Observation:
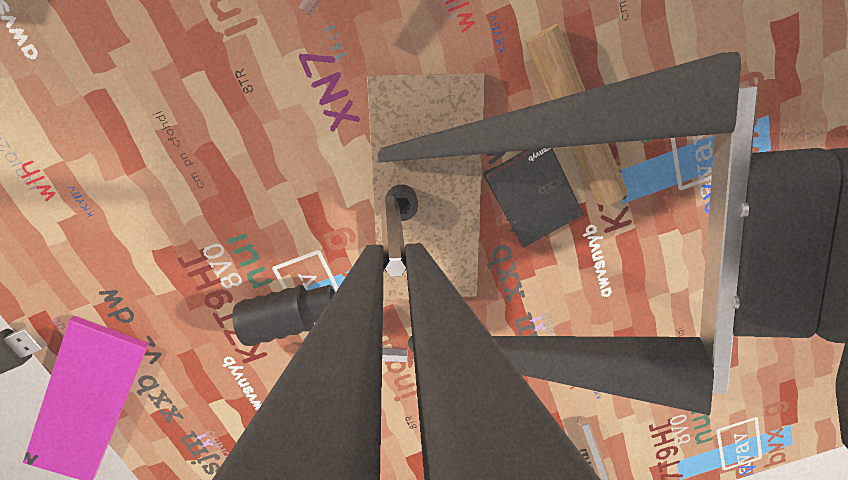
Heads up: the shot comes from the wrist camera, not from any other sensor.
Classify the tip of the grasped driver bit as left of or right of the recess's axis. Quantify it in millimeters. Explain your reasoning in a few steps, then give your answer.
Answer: Tip at [389, 203], recess at [402, 205]
Gap along the axis ≈ 9.7 mm
Pushed straight in, it lands at [389, 196]
Its miss has a component of 11.9 px left
Scale that way ≈ 2.37 px/mm
Offset = 11.9 / 2.37 = 5.0 mm
Answer: 5.0 mm left

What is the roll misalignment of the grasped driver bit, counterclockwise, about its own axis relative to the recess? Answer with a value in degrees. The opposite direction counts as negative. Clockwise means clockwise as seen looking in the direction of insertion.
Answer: 0

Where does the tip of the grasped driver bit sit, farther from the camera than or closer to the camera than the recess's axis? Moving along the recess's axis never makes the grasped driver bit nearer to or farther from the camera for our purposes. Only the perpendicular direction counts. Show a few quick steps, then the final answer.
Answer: Tip at [389, 203], recess at [402, 205]
Gap along the axis ≈ 9.7 mm
Pushed straight in, it lands at [389, 196]
Its miss has a component of 10.0 px closer to the camera
Scale that way ≈ 2.29 px/mm
Offset = 10.0 / 2.29 = 4.4 mm
Answer: Closer

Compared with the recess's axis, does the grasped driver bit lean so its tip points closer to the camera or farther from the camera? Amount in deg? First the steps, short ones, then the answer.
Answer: If it were straight, the grasped driver bit would be seen about 16° from end-on
It's seen about 21° from end-on
Its tail end leans 21 - 16 = 5° farther from the camera, so its tip points closer to the camera
Answer: 5° closer
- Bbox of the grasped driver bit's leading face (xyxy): [382, 196, 396, 209]
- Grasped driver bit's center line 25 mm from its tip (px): [392, 229]
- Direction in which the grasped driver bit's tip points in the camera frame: [-0.08, -0.45, 0.89]
